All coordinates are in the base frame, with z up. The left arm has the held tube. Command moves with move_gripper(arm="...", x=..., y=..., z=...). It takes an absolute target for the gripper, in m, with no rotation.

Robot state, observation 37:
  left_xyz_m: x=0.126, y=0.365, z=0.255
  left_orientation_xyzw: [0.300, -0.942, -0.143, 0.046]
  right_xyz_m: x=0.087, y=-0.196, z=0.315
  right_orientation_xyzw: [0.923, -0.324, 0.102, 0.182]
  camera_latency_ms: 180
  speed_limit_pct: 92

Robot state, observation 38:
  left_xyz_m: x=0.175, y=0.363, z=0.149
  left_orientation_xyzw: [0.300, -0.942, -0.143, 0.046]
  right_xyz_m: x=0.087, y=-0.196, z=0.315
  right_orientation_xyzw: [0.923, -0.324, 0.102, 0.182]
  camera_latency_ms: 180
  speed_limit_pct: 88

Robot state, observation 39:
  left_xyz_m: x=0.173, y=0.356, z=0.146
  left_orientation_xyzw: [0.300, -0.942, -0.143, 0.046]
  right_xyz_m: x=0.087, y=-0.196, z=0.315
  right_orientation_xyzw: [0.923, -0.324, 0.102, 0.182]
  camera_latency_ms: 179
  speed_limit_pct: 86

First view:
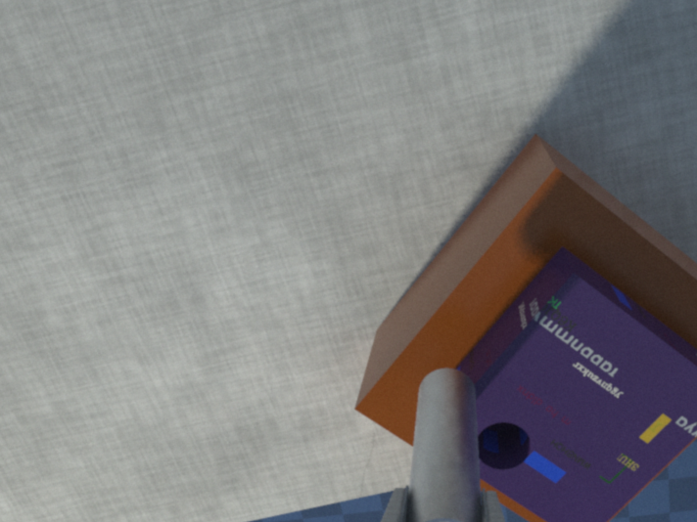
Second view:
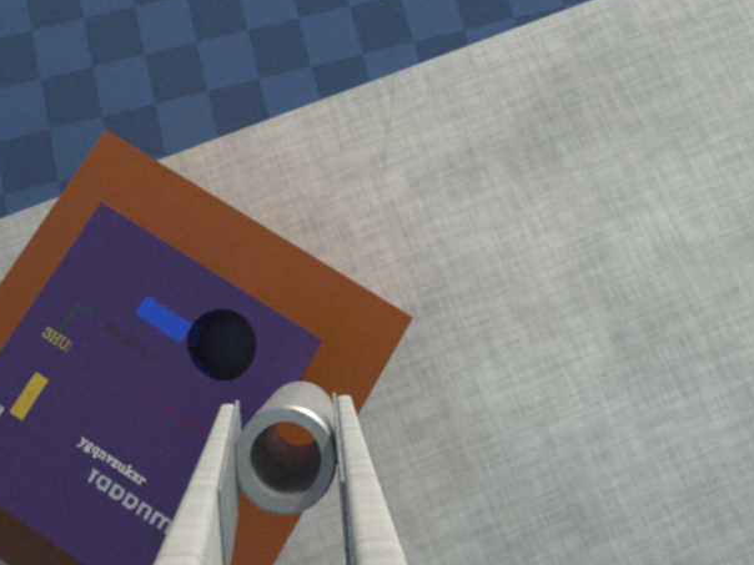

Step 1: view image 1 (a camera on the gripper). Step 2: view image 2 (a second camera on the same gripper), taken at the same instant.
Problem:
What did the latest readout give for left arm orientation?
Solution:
[0.300, -0.942, -0.143, 0.046]

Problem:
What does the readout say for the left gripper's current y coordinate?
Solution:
0.356
